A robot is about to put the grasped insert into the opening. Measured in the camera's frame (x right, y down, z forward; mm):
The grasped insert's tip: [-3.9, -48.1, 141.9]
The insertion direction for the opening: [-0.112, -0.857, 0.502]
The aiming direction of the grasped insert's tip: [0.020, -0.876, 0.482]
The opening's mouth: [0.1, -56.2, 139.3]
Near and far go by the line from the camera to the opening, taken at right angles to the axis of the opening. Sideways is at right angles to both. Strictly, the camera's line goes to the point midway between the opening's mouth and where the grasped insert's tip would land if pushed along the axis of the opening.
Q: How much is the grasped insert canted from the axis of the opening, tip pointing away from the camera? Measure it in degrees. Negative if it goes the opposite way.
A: -0.7
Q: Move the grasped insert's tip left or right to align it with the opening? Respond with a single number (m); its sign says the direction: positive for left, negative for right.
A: -0.005
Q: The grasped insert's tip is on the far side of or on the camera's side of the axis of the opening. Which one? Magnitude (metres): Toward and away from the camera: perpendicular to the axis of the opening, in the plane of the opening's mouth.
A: 0.006 m to the far side
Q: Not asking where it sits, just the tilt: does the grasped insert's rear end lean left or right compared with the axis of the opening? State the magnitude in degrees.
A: 7.7° left
